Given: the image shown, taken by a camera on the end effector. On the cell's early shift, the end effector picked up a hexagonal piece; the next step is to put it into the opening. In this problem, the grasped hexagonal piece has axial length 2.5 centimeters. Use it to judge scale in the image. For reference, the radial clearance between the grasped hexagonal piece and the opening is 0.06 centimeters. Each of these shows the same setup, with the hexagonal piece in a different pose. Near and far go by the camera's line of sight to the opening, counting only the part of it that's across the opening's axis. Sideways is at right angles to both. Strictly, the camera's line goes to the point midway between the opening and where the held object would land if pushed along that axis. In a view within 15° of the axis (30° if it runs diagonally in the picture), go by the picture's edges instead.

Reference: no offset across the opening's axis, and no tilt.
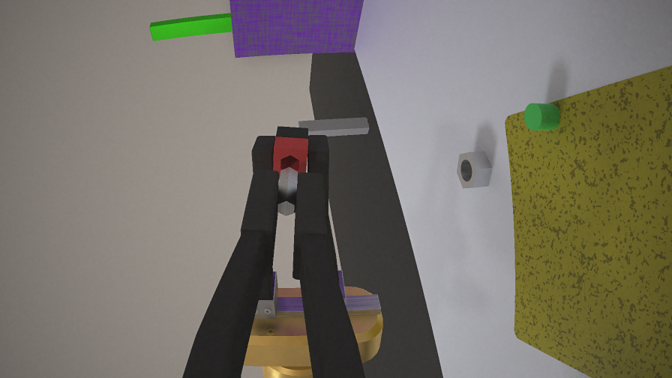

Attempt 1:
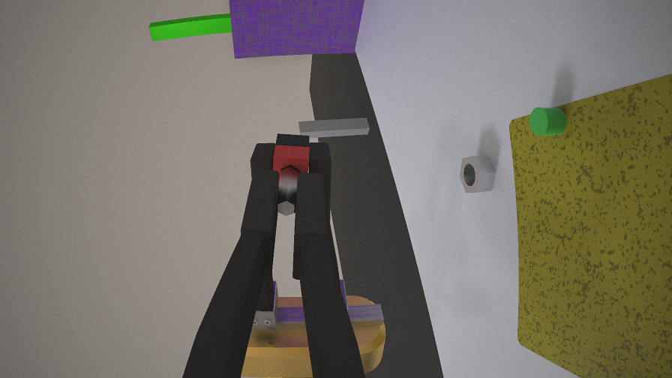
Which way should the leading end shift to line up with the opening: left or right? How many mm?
1 mm right
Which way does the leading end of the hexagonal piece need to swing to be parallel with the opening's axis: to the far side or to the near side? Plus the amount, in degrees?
0°
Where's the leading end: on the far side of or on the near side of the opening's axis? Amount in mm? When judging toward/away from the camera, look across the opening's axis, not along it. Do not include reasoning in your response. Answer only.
0 mm
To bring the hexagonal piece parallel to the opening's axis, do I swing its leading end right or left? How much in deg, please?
0°
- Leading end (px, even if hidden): (289, 174)
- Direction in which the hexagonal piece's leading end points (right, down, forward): [-0.05, -0.58, 0.81]

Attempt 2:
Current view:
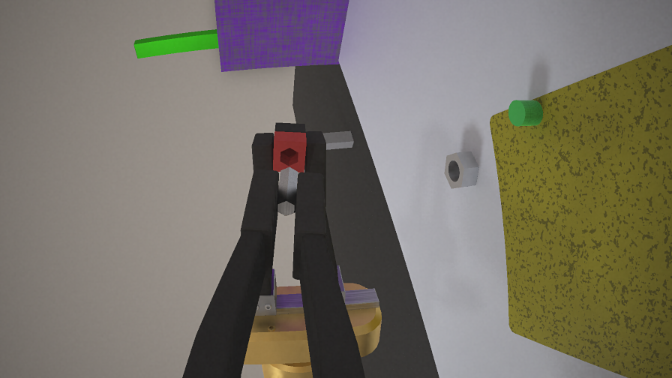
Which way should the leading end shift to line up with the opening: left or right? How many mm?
0 mm
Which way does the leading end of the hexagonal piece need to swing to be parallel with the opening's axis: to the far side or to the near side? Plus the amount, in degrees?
3° to the far side
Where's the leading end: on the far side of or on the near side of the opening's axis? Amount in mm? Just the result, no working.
0 mm
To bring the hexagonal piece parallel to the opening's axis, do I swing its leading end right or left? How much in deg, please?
3° left
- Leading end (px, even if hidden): (289, 174)
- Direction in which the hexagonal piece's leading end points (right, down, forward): [-0.06, -0.58, 0.81]

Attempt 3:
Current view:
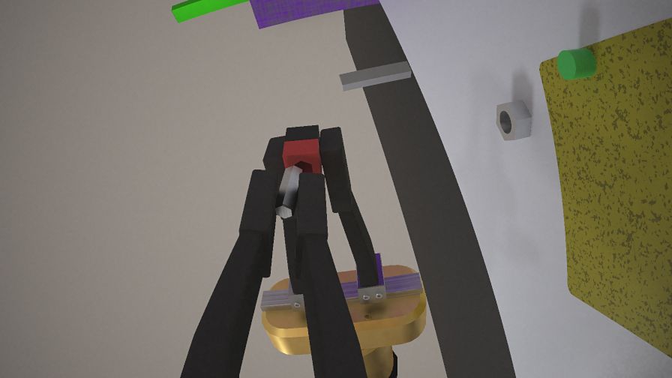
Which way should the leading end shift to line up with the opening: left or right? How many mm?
3 mm right
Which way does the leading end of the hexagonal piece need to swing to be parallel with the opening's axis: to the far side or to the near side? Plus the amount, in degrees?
1° to the far side
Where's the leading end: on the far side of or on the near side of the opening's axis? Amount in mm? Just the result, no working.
1 mm to the near side
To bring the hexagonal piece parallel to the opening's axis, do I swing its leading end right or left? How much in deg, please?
7° left
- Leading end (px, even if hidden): (294, 172)
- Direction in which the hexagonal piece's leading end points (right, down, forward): [0.10, -0.69, 0.72]

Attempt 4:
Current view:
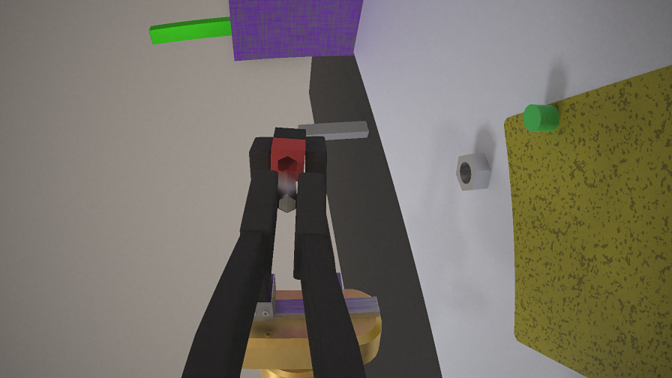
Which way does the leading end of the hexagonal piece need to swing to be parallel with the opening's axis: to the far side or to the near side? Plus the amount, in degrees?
8° to the near side
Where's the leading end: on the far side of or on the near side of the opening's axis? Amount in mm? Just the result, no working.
2 mm to the far side
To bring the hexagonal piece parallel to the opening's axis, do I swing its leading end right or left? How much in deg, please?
3° right
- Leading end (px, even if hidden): (286, 177)
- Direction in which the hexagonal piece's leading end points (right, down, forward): [-0.13, -0.45, 0.88]

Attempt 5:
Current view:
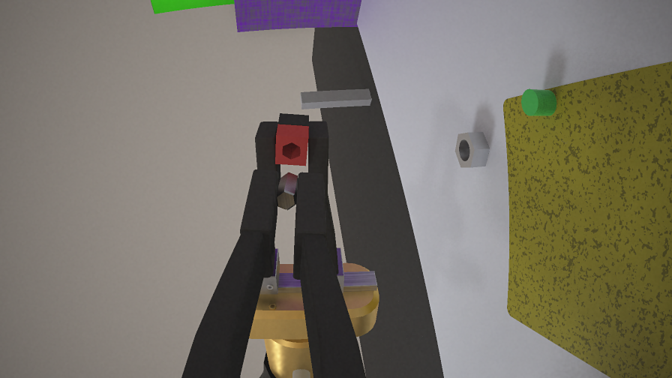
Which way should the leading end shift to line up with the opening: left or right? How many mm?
1 mm left
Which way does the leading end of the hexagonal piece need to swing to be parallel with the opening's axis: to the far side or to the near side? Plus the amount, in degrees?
20° to the near side
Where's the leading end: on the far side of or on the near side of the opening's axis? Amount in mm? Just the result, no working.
2 mm to the far side
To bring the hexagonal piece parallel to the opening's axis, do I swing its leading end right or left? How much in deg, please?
3° left
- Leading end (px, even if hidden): (290, 180)
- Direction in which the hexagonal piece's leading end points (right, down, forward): [-0.05, -0.34, 0.94]

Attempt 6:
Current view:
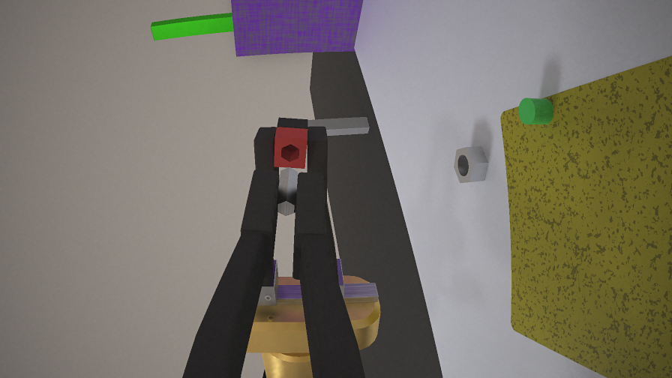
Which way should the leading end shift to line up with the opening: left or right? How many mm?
0 mm
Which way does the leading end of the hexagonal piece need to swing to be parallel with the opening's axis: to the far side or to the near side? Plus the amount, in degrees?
0°
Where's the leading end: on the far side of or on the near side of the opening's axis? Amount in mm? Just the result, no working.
0 mm
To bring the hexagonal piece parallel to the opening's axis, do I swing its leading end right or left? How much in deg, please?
0°
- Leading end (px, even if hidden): (289, 174)
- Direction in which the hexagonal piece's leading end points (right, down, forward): [-0.05, -0.58, 0.81]

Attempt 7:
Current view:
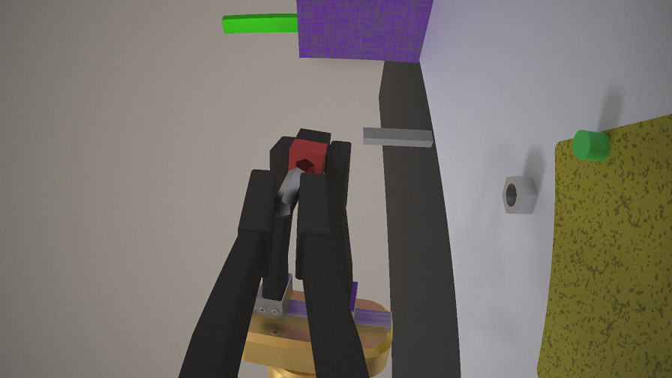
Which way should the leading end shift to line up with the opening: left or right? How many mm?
2 mm right
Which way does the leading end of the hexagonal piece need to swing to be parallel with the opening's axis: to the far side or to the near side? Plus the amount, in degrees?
2° to the far side
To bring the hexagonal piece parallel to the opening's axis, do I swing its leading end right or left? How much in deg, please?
1° left
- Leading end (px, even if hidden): (297, 174)
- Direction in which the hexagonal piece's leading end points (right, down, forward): [0.17, -0.58, 0.79]
